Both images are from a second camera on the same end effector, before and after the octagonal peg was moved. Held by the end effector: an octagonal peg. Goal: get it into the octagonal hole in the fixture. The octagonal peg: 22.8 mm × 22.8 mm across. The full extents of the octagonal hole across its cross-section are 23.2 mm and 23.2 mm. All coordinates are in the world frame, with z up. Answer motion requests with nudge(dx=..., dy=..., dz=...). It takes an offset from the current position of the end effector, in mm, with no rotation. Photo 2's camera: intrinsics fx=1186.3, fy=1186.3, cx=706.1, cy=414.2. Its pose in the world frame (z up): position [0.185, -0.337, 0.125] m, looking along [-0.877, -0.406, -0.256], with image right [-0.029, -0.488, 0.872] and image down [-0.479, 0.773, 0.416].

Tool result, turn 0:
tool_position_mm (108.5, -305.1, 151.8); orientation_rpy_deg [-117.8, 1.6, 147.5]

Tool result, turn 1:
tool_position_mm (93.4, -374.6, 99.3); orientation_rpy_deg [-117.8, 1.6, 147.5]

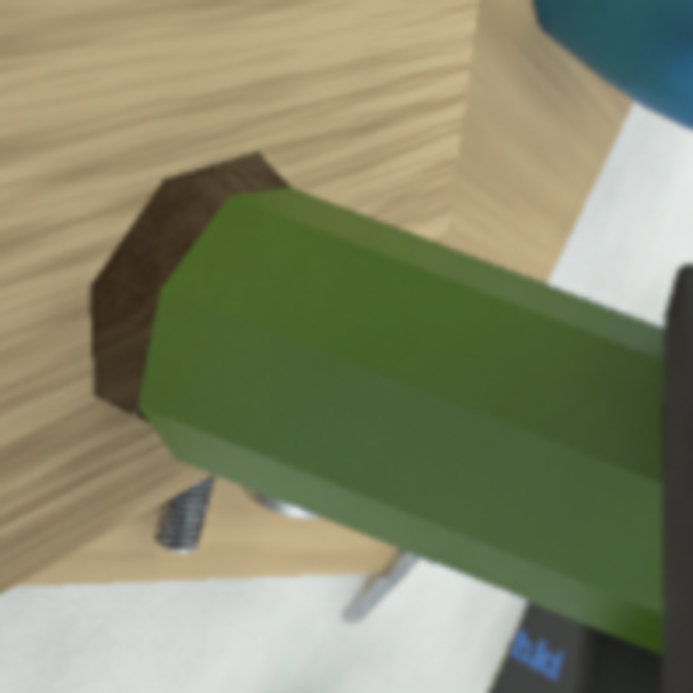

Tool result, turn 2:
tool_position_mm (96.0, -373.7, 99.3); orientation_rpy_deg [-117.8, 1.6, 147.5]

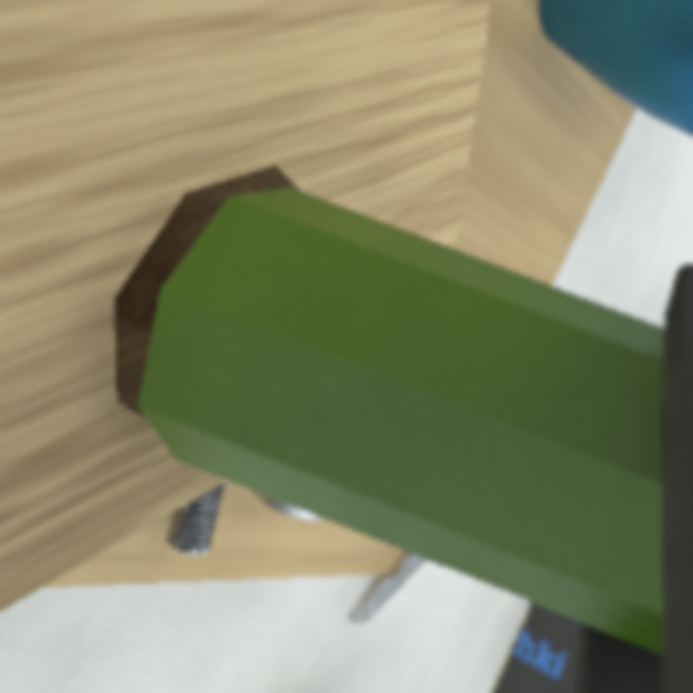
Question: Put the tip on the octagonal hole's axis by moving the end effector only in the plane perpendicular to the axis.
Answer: nudge(dx=-1.0, dy=-1.5, dz=0.0)
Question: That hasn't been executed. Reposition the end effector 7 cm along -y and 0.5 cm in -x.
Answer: nudge(dx=-5.0, dy=-70.0, dz=0.0)
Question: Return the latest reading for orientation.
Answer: [-117.8, 1.6, 147.5]
